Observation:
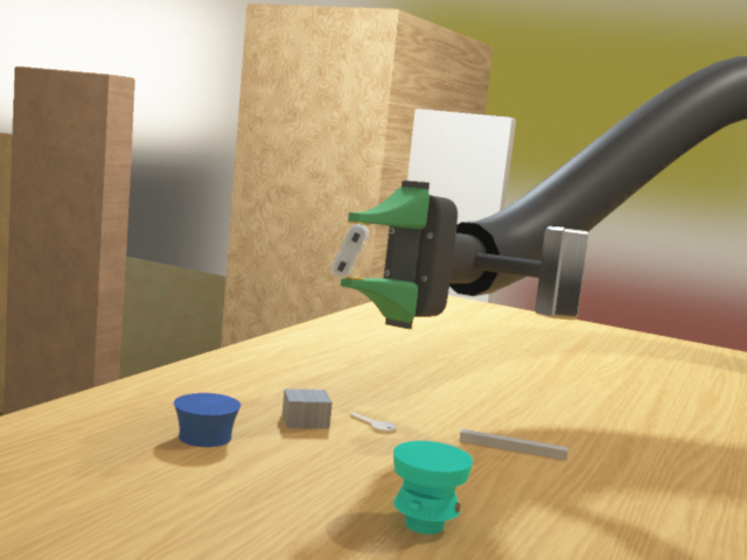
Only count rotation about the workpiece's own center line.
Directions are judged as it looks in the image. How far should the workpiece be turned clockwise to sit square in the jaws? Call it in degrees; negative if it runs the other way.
-19

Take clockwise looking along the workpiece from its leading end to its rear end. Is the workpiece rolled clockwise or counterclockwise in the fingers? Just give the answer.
clockwise

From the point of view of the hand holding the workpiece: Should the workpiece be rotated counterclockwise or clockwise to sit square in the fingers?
clockwise

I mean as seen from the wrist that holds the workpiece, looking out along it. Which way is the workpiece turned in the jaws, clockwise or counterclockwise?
counterclockwise

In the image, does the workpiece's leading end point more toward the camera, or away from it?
toward
